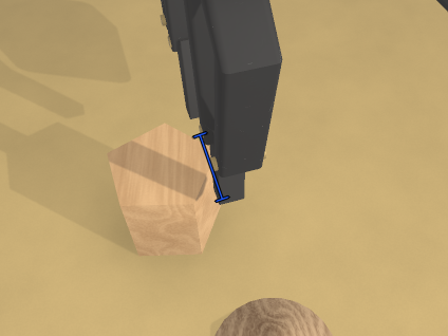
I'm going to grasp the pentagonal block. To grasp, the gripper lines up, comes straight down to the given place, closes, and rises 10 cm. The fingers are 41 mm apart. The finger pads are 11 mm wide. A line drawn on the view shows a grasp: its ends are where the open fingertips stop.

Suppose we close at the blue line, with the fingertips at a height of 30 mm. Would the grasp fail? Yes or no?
Yes
